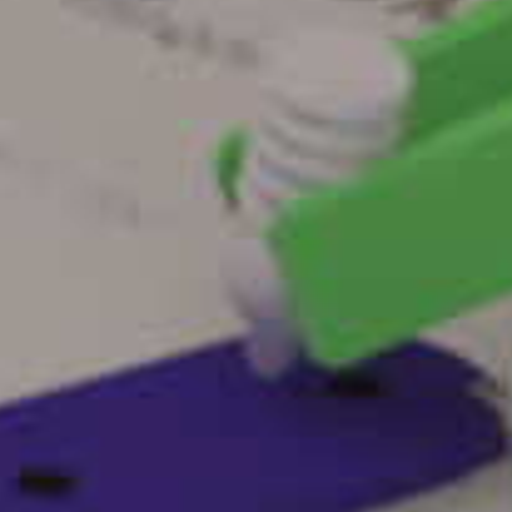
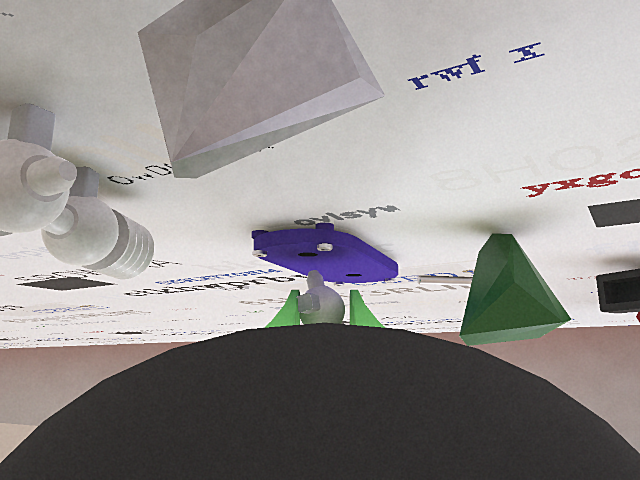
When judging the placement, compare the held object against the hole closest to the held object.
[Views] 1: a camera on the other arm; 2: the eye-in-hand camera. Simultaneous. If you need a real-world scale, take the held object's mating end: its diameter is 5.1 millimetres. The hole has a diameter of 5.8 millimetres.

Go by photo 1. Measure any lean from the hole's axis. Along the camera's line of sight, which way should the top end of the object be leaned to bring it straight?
Away from the camera
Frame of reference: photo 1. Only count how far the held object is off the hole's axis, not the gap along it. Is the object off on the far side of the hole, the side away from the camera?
No
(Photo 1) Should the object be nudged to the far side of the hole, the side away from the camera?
Yes
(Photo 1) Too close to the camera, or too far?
Too close.
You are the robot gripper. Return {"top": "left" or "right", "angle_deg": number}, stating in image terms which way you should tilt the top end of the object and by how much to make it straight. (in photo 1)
{"top": "left", "angle_deg": 8}
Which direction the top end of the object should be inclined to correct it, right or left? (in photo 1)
It should be inclined to the left.
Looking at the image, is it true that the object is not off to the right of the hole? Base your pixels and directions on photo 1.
Yes
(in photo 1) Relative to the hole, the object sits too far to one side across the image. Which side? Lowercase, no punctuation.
left
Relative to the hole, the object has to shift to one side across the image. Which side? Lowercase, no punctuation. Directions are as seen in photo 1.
right
